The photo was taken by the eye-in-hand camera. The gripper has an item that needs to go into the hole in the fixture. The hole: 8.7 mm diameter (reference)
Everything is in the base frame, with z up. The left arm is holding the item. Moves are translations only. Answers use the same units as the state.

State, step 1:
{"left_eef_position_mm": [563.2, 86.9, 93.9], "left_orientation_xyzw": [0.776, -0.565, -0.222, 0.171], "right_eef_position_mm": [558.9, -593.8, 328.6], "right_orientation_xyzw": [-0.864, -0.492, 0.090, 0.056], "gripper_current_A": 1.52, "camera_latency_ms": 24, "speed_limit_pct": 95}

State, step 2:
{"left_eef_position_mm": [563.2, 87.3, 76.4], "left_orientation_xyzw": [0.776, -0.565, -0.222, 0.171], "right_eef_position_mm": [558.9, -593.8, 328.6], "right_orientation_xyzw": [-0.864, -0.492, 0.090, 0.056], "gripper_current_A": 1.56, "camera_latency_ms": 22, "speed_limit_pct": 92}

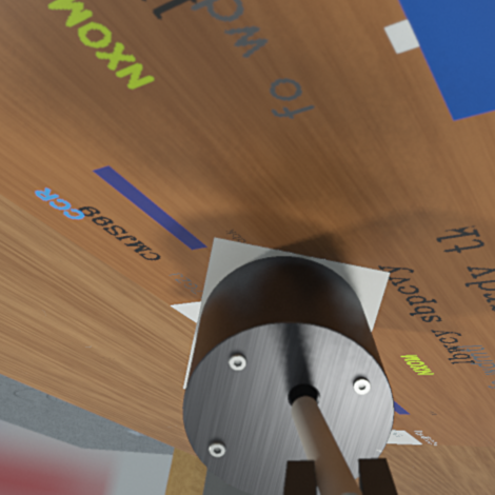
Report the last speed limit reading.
92%

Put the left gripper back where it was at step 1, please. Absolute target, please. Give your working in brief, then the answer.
Now at [563.2, 87.3, 76.4]
Move by [0.0, -0.4, 17.5]
x: 563.2 + 0.0 = 563.2
y: 87.3 - 0.4 = 86.9
z: 76.4 + 17.5 = 93.9
Answer: [563.2, 86.9, 93.9]
